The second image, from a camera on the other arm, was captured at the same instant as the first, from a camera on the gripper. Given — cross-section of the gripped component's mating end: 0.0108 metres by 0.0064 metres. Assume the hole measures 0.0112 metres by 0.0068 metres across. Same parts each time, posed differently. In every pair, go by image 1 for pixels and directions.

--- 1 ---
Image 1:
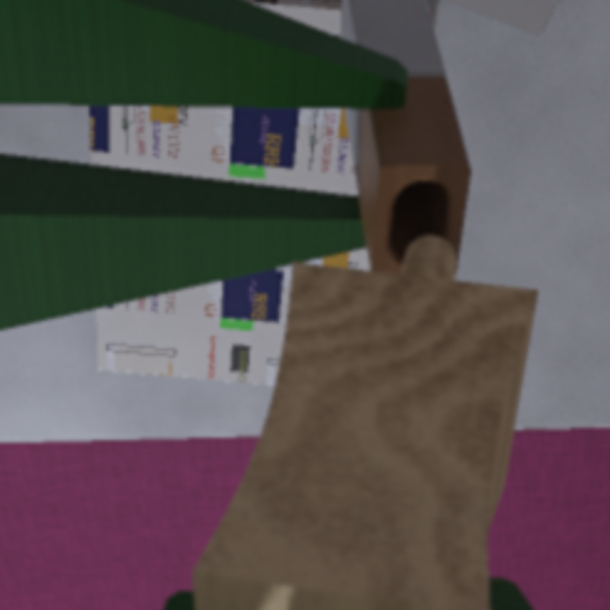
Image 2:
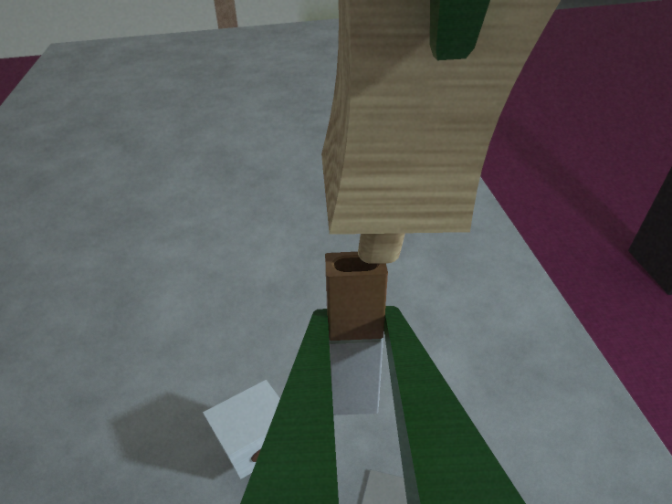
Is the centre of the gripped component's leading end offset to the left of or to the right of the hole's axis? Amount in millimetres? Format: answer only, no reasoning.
Right, 0.1 mm
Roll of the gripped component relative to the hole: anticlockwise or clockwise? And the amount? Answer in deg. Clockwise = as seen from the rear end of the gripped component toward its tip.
Anticlockwise, 2°
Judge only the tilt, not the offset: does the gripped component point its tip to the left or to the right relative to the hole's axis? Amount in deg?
Right, 15°
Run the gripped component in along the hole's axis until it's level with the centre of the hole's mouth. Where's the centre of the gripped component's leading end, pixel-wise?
(429, 266)

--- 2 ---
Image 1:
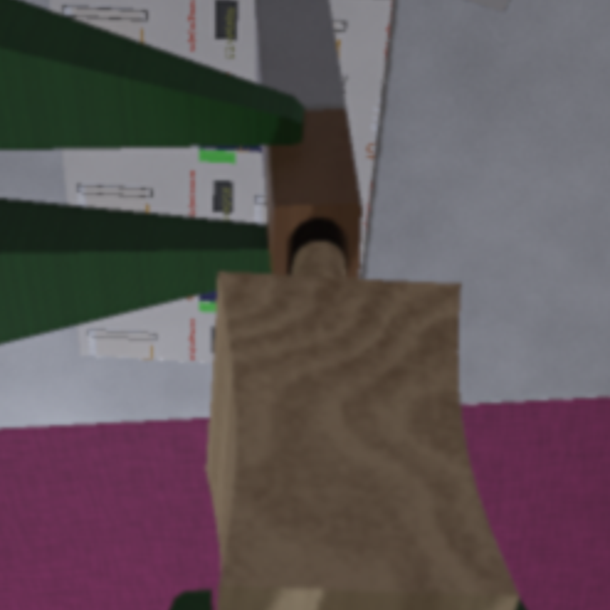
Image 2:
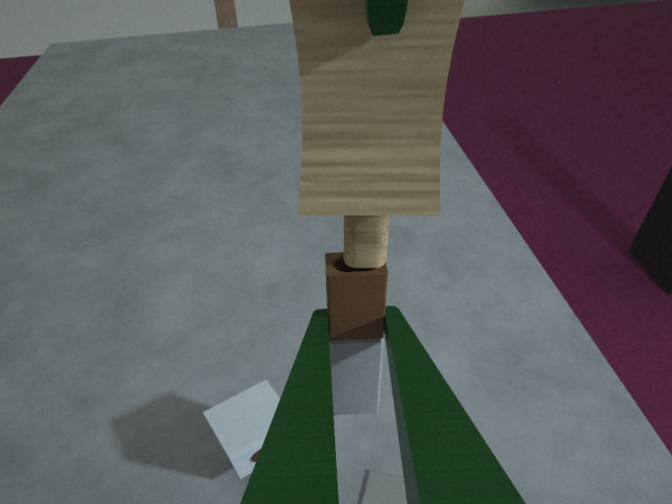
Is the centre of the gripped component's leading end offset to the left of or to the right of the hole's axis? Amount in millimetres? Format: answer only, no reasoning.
Left, 0.3 mm
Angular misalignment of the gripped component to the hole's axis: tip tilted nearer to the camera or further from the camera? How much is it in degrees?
0°
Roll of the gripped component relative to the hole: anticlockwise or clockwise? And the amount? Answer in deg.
Clockwise, 5°
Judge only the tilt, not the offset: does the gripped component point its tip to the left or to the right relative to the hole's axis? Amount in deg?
Right, 1°
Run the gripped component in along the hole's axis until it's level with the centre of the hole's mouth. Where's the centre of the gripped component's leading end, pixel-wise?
(316, 274)
